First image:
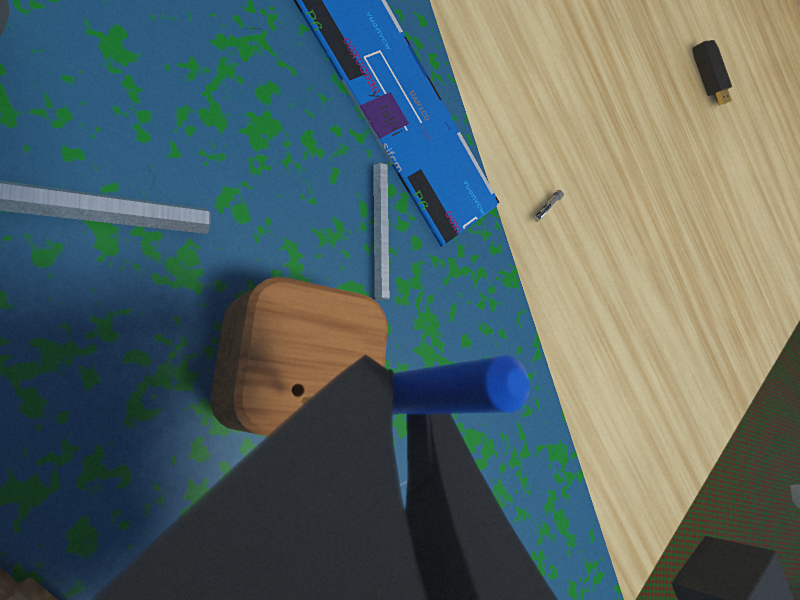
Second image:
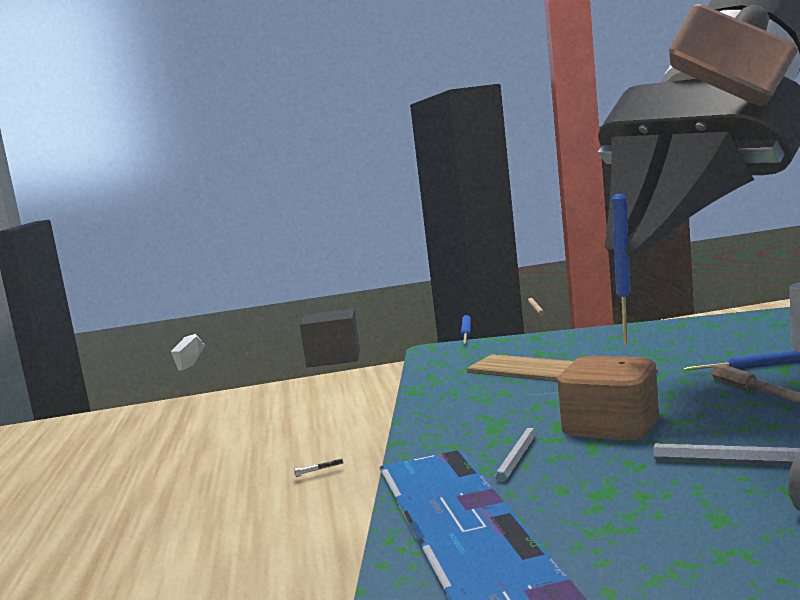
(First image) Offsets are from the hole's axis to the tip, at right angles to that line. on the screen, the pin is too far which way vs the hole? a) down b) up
a
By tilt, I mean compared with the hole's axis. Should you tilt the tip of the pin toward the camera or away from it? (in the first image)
toward
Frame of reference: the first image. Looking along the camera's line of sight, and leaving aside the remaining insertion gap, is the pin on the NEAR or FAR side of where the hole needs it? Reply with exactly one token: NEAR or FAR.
NEAR
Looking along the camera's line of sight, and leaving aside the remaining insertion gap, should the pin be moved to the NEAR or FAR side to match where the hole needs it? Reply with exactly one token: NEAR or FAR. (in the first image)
FAR
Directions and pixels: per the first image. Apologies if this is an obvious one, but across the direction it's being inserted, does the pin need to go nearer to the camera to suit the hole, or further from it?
further
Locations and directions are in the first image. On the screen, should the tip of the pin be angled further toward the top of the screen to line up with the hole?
Yes
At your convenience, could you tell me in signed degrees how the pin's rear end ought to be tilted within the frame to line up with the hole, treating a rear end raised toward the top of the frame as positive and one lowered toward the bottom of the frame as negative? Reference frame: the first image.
-1.7°
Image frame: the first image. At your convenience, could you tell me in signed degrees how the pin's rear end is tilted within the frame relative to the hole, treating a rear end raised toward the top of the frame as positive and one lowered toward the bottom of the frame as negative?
+1.7°
